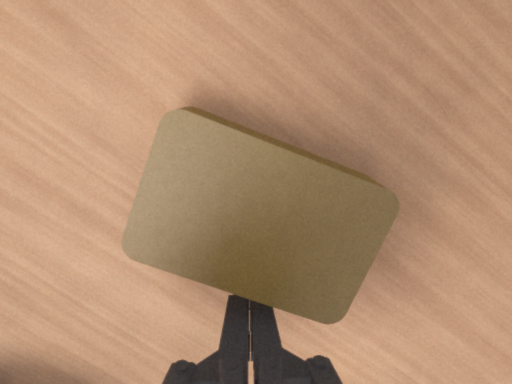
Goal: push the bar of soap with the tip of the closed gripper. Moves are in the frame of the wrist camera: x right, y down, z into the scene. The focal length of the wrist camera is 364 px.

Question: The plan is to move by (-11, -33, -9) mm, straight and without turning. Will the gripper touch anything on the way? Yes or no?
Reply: Yes

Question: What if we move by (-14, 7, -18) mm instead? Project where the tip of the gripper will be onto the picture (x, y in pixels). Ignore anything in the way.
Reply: (212, 339)
